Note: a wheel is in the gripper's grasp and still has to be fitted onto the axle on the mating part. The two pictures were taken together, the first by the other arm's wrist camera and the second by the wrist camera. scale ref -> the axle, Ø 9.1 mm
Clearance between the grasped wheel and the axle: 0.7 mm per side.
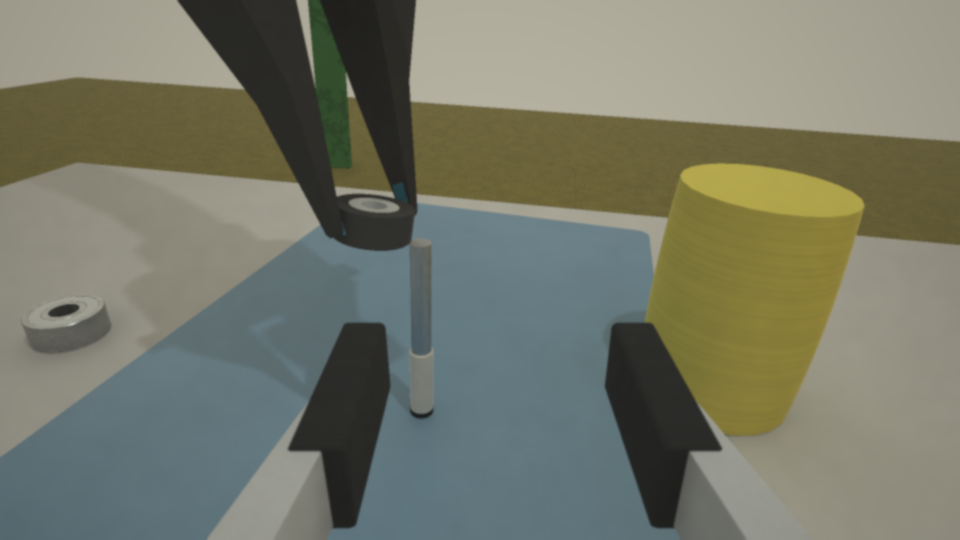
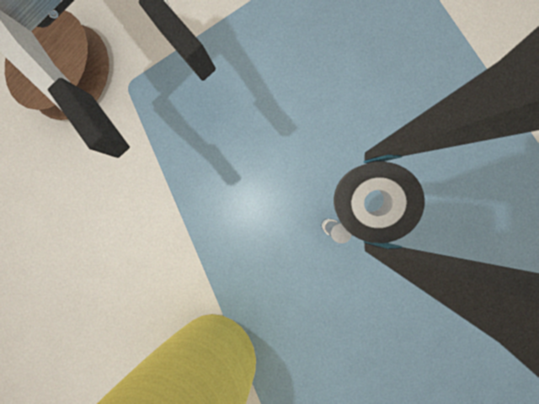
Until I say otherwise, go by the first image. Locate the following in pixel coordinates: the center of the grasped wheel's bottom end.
[371, 237]
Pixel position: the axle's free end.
[420, 242]
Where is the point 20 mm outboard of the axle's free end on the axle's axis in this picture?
[420, 196]
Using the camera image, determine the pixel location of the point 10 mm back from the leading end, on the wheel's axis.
[373, 213]
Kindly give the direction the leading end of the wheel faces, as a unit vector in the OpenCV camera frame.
[-0.16, 0.92, 0.35]
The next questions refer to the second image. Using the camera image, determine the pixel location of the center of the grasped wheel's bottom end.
[371, 200]
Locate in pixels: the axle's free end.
[341, 233]
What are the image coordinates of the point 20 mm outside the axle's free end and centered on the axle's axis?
[347, 237]
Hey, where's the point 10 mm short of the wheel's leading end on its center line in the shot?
[376, 202]
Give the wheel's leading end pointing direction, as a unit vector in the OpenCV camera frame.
[0.23, -0.10, 0.97]
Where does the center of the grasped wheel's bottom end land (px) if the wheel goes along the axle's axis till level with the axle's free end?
[369, 200]
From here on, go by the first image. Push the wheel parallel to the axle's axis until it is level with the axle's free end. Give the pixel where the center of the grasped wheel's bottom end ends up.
[371, 244]
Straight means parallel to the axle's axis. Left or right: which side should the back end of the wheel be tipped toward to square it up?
Left
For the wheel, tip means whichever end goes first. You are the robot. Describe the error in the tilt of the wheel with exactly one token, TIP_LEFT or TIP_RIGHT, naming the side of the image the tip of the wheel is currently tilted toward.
TIP_LEFT
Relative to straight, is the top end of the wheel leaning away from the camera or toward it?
It leans 4 degrees away from the camera.
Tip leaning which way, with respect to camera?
Toward the camera.
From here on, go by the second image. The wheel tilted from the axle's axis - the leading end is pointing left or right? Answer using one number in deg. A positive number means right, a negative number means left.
2
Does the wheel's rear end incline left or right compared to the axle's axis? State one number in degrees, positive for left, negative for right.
2
